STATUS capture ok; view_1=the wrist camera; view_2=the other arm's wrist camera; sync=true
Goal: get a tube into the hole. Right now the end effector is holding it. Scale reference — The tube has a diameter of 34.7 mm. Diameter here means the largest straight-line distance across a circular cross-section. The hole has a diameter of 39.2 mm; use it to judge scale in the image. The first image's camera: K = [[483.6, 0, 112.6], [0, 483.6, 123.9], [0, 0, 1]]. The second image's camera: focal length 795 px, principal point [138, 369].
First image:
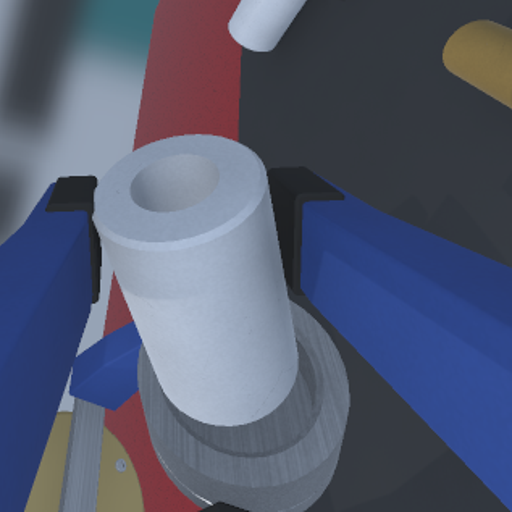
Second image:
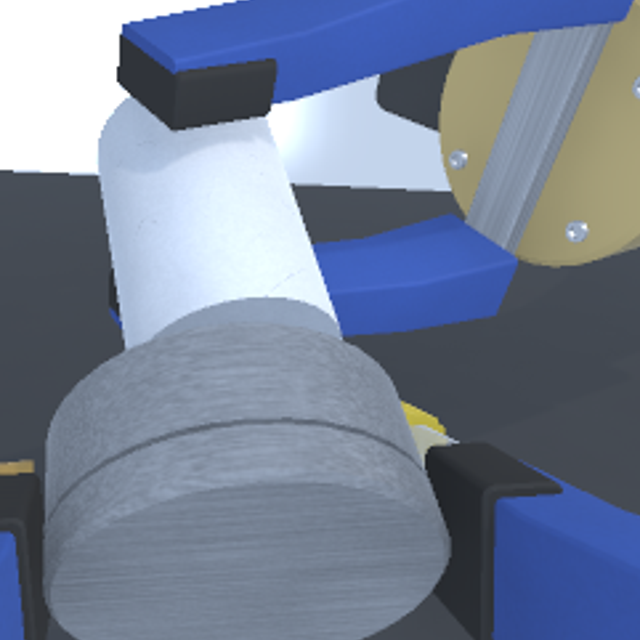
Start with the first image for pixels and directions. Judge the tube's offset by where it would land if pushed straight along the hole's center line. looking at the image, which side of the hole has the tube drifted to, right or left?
left

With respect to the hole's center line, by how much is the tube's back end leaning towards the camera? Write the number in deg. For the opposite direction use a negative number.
-3

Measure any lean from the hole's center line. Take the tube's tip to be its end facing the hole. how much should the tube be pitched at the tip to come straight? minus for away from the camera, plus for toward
-3°

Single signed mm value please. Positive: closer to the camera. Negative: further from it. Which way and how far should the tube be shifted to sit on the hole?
-4.0

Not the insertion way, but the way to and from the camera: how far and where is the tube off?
4.0 mm too close to the camera
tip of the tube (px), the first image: [223, 352]
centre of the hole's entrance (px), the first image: [237, 367]
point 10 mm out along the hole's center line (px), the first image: [237, 346]
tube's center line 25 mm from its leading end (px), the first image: [203, 283]
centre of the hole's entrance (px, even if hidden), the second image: [222, 448]
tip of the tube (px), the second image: [236, 365]
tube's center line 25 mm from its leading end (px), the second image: [208, 252]
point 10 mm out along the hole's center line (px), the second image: [215, 398]
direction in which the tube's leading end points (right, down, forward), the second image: [0.13, 0.82, -0.56]
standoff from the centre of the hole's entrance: 13.6 mm
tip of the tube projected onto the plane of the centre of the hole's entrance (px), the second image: [248, 431]
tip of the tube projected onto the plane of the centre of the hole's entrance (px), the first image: [225, 381]

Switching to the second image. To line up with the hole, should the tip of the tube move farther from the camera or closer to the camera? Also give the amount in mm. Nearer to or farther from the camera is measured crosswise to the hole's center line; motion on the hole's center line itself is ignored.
3.0 mm farther

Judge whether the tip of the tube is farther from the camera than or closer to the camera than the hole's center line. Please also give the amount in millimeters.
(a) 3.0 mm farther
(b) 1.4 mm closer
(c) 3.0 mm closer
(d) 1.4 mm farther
c
